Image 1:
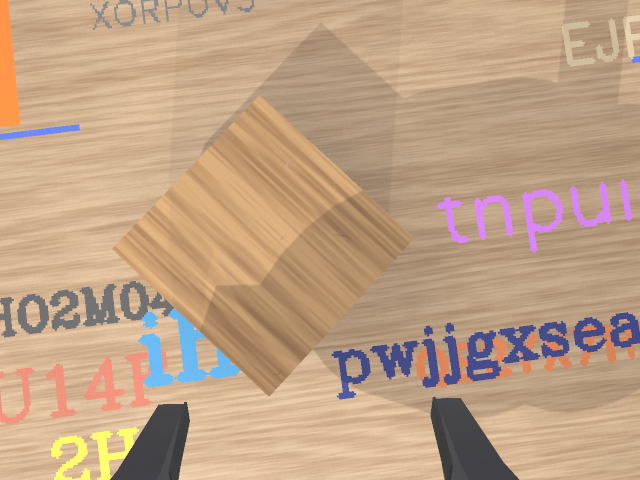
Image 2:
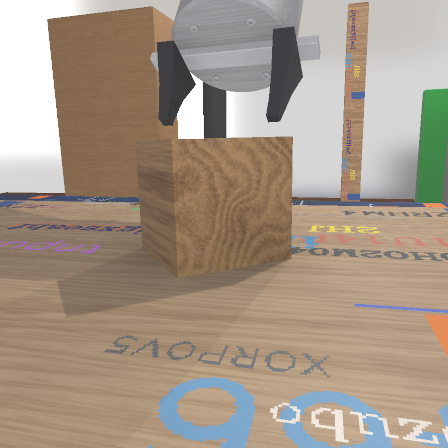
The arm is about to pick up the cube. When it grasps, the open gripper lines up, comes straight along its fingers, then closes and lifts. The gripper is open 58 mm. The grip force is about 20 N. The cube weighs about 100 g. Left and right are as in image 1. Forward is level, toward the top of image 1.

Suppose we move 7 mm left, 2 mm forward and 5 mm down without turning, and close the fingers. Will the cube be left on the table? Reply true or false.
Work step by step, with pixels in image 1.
Open fingertips: [164, 400] and [399, 395]
Their height above the table: 60 mm
Way in: clear.
Between the pads: nothing. They close 3 mm short of it.
Answer: true
